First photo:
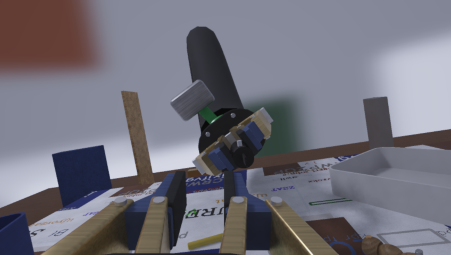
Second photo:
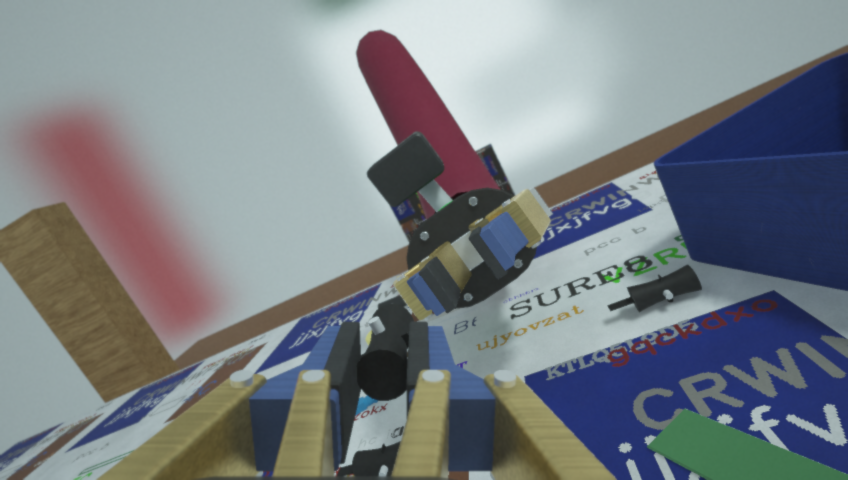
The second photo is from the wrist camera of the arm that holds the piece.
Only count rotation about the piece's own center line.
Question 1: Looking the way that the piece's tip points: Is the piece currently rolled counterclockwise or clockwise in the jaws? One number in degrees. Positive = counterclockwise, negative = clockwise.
27.0

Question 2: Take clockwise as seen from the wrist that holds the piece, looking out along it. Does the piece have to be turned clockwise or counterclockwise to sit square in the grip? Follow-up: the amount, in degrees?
27.0° clockwise

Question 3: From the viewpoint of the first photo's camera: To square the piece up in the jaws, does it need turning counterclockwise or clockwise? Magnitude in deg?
27.0° counterclockwise
